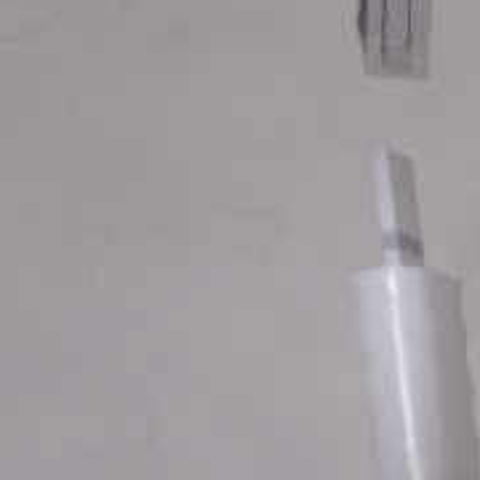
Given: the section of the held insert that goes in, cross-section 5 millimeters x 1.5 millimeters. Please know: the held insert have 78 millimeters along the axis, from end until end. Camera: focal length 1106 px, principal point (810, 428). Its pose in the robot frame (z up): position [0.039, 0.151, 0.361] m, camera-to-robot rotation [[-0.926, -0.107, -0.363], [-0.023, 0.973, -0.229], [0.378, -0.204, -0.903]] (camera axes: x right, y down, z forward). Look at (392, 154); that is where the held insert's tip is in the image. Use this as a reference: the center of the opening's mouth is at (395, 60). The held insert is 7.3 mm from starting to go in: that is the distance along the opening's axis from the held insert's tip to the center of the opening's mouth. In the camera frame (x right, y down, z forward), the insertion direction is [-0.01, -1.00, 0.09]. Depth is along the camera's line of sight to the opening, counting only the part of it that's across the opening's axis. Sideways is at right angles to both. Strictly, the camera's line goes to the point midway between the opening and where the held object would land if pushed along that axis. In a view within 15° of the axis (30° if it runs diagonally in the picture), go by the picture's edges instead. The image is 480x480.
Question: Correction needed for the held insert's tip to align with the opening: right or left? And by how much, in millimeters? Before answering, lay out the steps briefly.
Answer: Tip at (392, 154), opening at (395, 60)
Gap along the axis ≈ 7.3 mm
Pushed straight in, it lands at (394, 80)
Its miss has a component of 0.6 px left
Scale that way ≈ 11.63 px/mm
Offset = 0.6 / 11.63 = 0.1 mm
=> 0.1 mm right
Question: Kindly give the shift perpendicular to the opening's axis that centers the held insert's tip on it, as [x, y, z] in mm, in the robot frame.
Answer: [0.0, 0.6, 4.7]
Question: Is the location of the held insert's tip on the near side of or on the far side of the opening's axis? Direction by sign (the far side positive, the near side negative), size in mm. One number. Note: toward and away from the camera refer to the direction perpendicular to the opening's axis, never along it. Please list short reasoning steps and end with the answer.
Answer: Tip at (392, 154), opening at (395, 60)
Gap along the axis ≈ 7.3 mm
Pushed straight in, it lands at (394, 80)
Its miss has a component of 19.9 px to the far side
Scale that way ≈ 4.19 px/mm
Offset = 19.9 / 4.19 = 4.7 mm
=> 4.7
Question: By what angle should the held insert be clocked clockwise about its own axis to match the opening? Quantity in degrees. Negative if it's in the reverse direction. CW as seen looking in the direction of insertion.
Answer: 27
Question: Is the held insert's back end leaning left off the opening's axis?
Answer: no
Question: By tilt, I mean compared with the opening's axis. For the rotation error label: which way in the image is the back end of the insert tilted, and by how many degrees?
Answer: Right, 8°
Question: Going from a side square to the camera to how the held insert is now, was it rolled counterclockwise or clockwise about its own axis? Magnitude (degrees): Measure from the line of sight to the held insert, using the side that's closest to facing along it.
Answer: 28° counterclockwise
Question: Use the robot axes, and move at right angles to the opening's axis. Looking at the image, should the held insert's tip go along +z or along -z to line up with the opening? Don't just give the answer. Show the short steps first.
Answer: Move right ≈ 0.1 mm, along [-1.00, -0.08, 0.02]
Move to the far side ≈ -4.7 mm, along [-0.01, -0.12, -0.99]
z: 0.1 × 0.02 + -4.7 × -0.99 = 4.7 mm
=> +z
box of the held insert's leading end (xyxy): [370, 145, 413, 163]
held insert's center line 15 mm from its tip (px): (410, 311)
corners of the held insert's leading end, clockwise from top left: (370, 148), (385, 145), (413, 160), (398, 163)
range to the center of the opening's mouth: 11.2 cm
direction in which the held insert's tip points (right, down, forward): [-0.14, -0.99, 0.05]
